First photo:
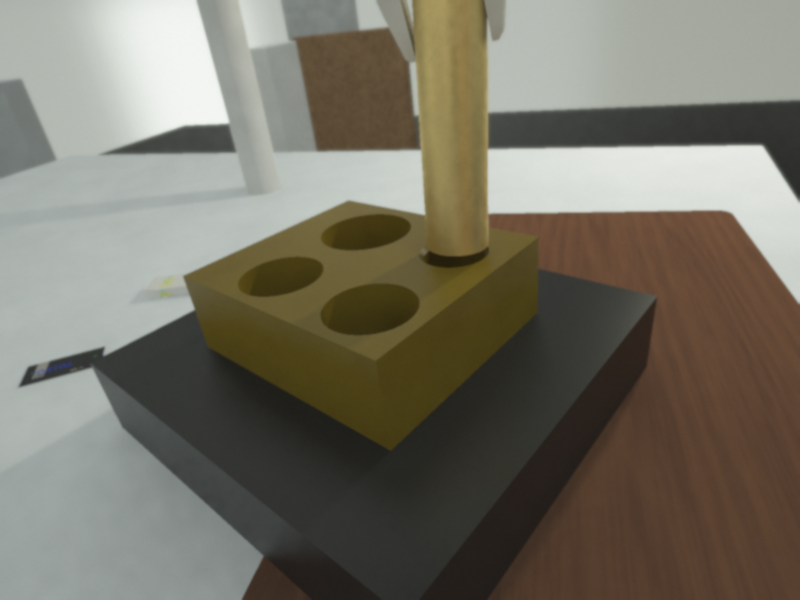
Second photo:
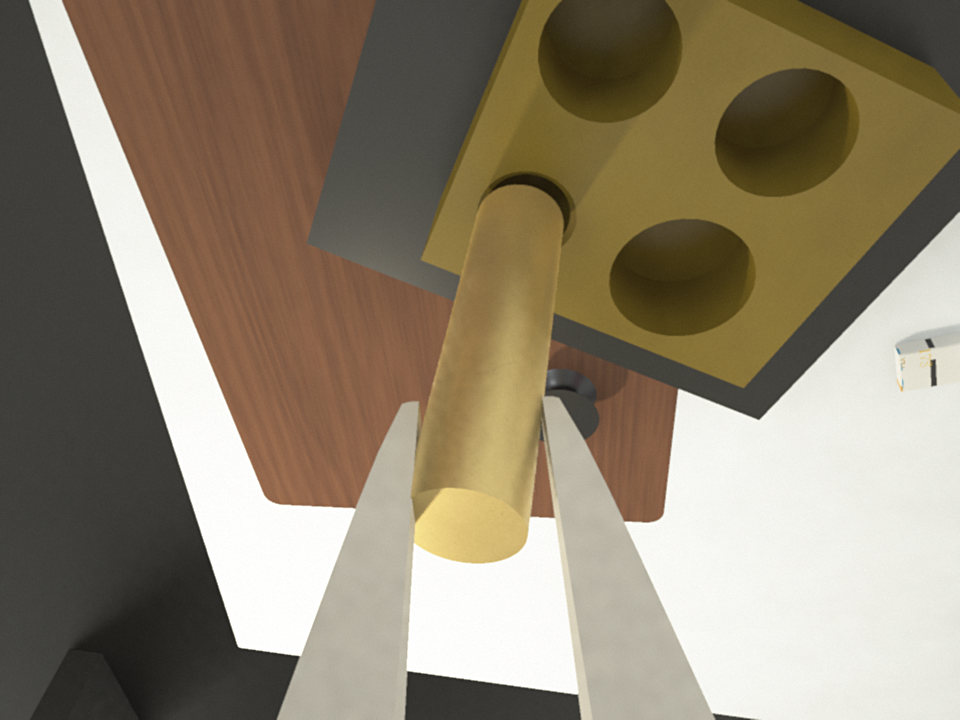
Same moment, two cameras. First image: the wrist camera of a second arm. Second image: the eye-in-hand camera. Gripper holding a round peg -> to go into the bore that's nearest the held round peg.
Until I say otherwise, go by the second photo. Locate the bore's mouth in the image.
(526, 216)
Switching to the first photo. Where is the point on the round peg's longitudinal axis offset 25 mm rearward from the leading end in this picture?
(455, 190)
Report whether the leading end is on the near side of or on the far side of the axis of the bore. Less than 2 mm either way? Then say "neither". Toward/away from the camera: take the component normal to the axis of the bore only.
neither
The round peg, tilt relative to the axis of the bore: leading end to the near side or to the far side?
Near side
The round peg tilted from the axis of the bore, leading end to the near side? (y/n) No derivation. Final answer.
Yes
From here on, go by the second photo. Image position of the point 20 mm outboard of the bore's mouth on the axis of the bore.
(521, 250)
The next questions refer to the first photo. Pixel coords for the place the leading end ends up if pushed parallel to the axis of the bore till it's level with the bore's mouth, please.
(457, 252)
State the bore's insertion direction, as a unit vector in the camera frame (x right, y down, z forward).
[0.11, 0.86, 0.49]
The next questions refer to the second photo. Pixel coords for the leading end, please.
(519, 222)
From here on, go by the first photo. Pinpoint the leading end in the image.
(457, 244)
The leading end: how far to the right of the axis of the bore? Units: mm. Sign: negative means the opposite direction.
1.8
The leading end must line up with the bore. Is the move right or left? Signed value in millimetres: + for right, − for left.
-1.8
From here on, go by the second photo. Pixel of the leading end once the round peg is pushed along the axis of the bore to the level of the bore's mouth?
(520, 216)
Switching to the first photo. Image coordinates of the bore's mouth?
(453, 251)
